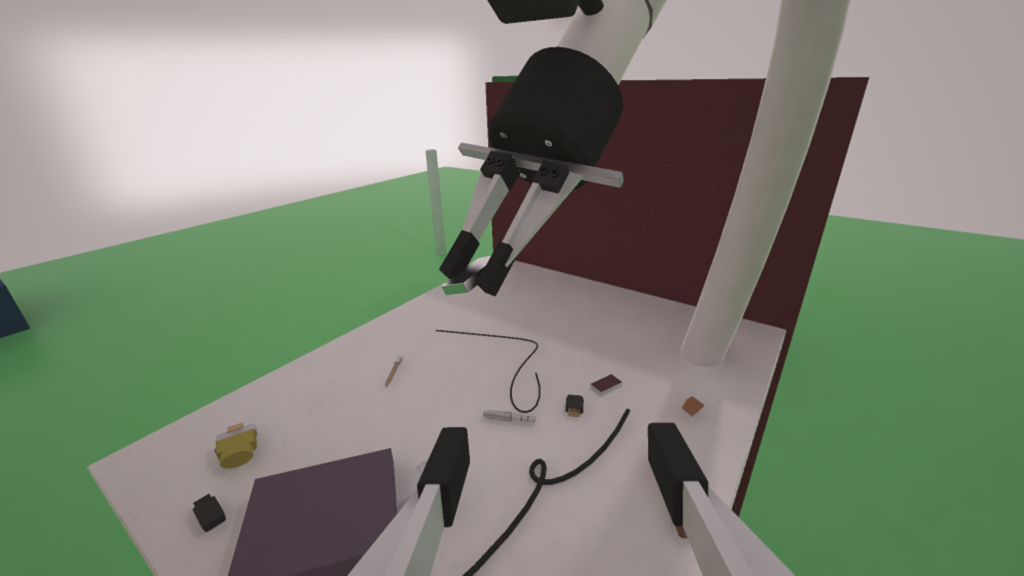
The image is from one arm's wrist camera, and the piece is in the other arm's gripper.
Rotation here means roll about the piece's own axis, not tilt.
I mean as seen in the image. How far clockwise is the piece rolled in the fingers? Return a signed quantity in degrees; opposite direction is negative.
-26
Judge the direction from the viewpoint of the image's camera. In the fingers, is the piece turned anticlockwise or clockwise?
anticlockwise
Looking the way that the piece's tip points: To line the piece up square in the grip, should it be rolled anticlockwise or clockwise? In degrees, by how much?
26° anticlockwise
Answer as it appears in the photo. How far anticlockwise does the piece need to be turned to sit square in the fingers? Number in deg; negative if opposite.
-26
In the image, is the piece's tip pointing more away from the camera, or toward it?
toward
